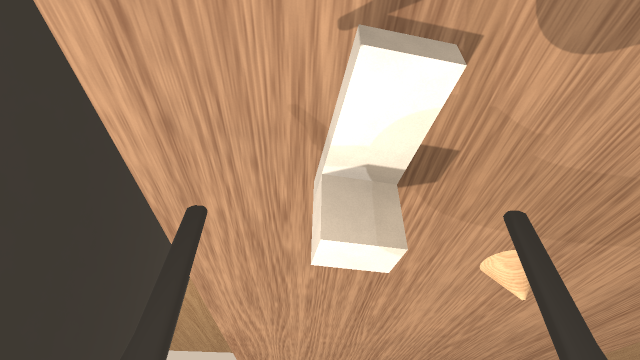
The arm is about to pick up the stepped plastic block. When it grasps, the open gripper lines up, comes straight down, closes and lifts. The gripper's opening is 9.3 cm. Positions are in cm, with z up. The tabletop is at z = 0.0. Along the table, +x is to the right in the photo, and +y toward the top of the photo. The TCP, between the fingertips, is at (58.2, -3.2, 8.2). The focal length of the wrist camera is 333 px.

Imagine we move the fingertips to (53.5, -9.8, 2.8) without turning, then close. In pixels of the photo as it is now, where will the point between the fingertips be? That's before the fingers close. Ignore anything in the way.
(258, 199)

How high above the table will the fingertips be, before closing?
2.8 cm

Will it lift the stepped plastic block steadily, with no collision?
No.
